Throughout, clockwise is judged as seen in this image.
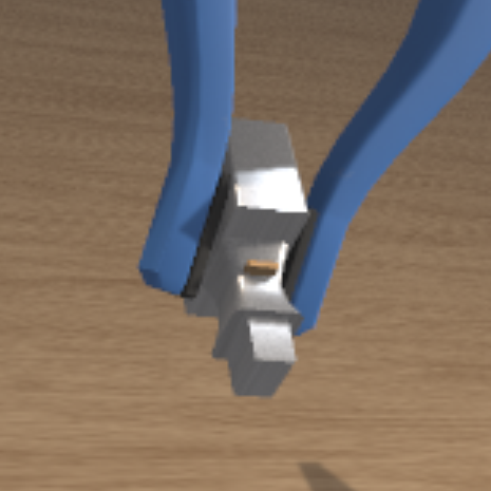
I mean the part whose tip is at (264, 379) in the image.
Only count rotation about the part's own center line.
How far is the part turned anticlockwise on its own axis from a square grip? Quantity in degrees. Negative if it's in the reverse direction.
19
